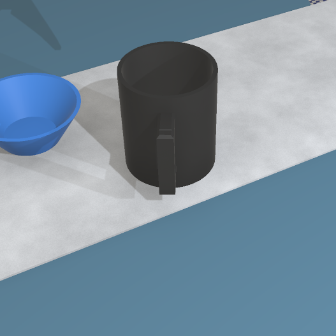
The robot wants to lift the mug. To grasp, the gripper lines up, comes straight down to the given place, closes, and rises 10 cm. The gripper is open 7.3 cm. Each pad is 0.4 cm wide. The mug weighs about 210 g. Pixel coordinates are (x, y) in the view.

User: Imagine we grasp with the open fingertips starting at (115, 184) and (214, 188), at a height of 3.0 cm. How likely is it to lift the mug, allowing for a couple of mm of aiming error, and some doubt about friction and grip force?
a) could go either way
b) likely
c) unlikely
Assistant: b
